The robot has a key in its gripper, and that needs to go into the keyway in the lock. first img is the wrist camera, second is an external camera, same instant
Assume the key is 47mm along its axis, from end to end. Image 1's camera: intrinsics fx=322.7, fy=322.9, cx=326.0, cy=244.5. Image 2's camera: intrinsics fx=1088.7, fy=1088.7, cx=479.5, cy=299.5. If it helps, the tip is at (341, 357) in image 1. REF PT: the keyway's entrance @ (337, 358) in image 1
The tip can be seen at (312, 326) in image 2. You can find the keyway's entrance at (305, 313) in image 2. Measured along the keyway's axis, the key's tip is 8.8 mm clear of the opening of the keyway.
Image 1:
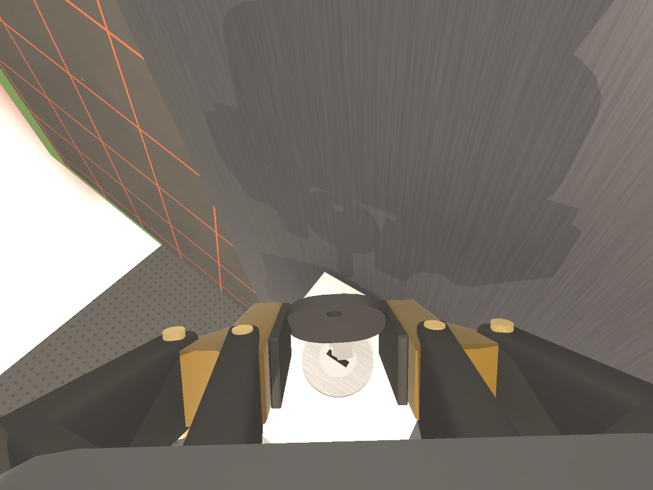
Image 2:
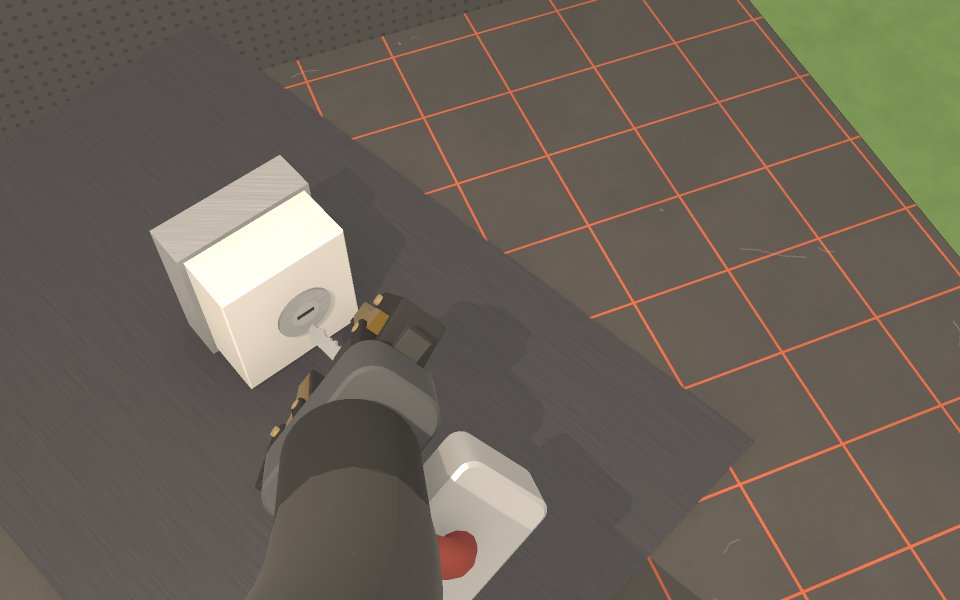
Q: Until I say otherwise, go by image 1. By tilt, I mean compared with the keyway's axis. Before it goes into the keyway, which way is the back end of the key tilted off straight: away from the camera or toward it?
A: The back end is tilted 2° toward the camera.
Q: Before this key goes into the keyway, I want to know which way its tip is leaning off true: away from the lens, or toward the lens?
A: Away from the lens
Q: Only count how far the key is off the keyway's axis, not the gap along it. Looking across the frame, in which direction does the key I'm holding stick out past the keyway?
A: To the right.
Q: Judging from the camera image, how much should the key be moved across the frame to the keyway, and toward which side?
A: 1.3 mm toward the left
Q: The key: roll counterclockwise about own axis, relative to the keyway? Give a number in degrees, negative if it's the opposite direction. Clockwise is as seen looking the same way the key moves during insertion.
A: 35
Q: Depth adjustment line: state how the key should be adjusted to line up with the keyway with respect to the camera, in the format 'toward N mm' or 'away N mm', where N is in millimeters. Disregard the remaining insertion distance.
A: away 2.5 mm
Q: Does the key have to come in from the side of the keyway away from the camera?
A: No
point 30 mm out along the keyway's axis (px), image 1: (339, 326)
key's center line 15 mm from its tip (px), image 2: (332, 346)
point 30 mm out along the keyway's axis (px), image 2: (344, 356)
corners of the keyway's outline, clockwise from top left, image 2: (296, 317), (313, 306), (314, 309), (297, 320)
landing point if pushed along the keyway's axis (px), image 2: (300, 314)
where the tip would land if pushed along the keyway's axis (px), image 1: (340, 365)
